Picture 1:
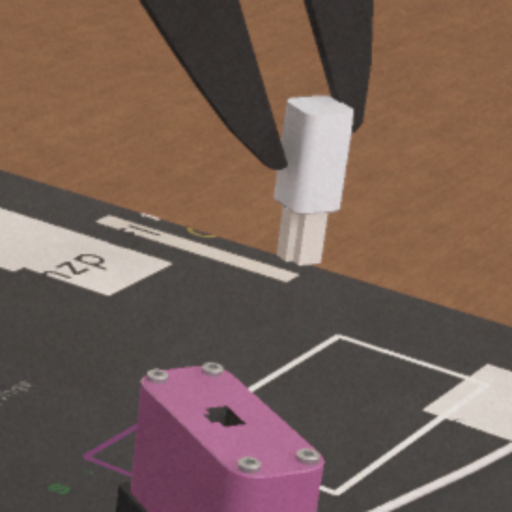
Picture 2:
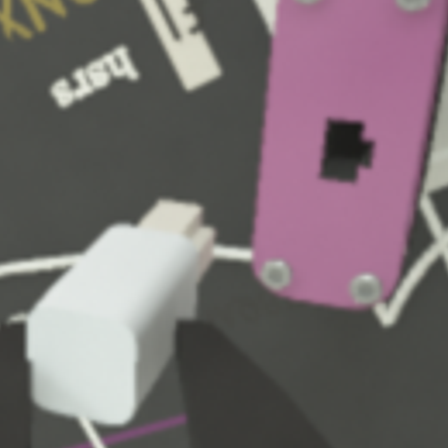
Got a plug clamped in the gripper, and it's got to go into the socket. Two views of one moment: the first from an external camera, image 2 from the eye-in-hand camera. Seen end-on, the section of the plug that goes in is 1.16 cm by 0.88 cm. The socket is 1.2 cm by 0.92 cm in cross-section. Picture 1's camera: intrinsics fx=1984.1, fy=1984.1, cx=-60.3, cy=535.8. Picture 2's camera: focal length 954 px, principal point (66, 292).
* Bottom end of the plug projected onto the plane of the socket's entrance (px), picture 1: (278, 404)
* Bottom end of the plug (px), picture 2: (179, 237)
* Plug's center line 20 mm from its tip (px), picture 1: (308, 186)
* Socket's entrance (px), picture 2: (341, 151)
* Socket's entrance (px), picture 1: (225, 416)
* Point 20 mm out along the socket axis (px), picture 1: (233, 350)
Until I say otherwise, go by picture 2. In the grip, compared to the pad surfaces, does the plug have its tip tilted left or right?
Right
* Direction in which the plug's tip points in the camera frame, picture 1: [-0.04, 0.87, 0.50]
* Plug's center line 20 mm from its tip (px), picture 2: (138, 290)
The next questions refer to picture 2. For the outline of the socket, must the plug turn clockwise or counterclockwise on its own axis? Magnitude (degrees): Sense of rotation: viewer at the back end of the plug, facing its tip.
0 degrees
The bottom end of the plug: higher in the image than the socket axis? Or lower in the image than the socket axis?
Lower
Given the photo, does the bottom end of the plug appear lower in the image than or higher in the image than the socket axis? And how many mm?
3.0 mm lower
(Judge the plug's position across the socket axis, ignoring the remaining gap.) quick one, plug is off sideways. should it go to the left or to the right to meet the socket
to the right
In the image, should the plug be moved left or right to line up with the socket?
Right
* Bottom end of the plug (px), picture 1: (298, 257)
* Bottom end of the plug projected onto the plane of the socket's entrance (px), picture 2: (244, 154)
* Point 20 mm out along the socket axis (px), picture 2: (324, 185)
